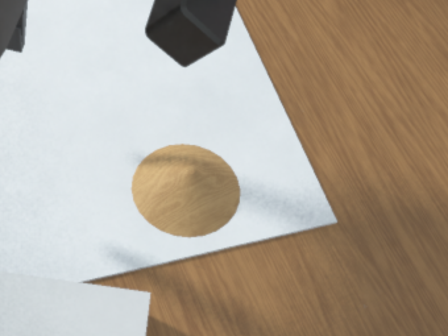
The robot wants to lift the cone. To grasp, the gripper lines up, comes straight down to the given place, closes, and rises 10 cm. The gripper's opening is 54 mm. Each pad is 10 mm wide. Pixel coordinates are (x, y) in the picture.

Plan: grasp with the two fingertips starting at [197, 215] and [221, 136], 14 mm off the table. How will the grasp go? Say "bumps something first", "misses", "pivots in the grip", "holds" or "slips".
slips
